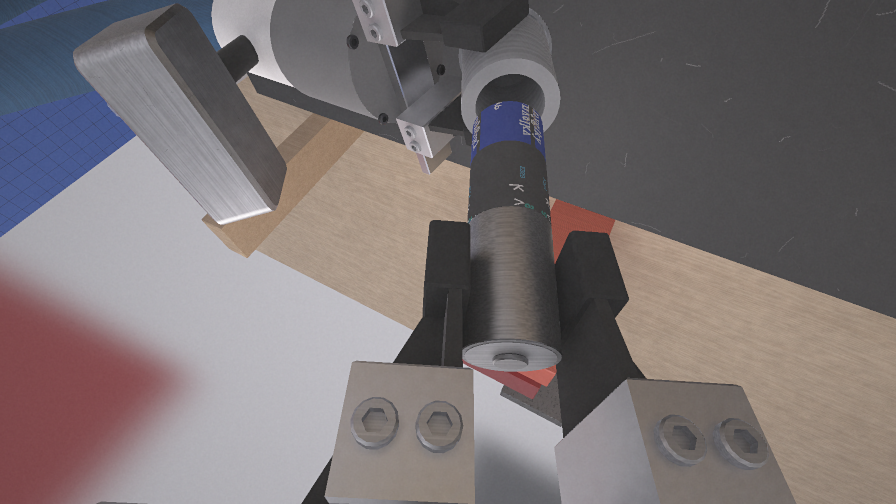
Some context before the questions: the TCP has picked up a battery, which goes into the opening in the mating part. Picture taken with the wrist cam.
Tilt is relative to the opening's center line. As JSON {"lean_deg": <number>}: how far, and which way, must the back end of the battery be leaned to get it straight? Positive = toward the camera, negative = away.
{"lean_deg": 4}
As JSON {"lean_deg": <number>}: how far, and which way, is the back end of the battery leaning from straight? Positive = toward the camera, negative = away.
{"lean_deg": -4}
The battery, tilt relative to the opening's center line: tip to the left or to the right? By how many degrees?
3 deg right
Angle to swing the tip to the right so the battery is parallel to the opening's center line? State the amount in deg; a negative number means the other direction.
-3
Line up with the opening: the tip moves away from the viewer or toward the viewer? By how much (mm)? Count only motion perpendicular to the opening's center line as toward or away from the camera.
3 mm away
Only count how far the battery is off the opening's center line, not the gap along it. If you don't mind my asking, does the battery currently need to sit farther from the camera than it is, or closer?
farther
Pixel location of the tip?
(507,130)
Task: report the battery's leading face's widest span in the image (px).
70
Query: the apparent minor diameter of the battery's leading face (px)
55
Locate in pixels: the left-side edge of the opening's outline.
(475,112)
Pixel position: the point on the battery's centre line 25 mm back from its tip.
(508,192)
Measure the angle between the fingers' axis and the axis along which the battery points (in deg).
8
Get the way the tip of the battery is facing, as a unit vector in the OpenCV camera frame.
[0.07, -0.84, 0.53]
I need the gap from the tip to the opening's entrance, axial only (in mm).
17
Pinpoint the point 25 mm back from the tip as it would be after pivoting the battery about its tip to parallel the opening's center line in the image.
(512,187)
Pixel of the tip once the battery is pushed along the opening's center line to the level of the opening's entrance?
(504,98)
